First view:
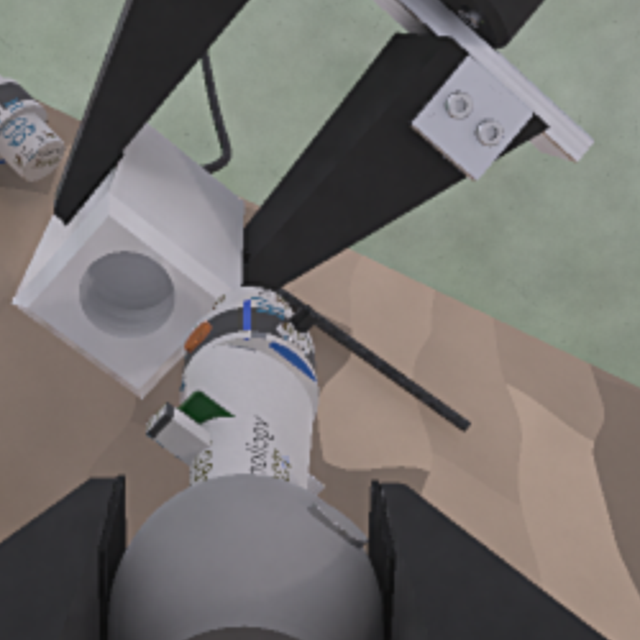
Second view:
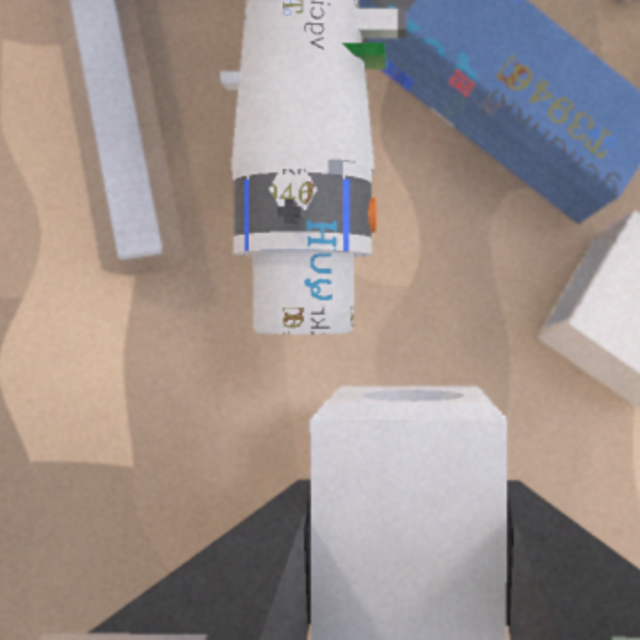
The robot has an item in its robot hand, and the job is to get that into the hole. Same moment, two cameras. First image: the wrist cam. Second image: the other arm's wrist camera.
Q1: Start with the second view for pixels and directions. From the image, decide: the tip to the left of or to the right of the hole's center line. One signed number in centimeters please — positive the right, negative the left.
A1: -1.76
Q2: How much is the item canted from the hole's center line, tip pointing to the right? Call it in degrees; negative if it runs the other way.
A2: 0
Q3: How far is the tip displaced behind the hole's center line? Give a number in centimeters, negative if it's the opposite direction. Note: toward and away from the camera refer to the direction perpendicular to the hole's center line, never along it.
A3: -1.35
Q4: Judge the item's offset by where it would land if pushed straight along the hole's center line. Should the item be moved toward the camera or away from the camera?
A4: away from the camera
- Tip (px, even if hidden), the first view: (250, 324)
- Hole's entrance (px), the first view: (127, 295)
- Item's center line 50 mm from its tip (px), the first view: (247, 502)
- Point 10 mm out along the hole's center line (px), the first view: (120, 320)
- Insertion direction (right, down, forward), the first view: [0.02, -0.39, 0.92]
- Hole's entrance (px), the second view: (413, 395)
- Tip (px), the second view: (303, 332)
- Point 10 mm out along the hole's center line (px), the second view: (413, 336)
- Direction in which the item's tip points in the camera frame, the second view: [0.00, 1.00, 0.03]
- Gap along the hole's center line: 1.12 cm
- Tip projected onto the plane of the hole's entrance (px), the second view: (304, 405)
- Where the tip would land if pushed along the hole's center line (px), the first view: (251, 296)
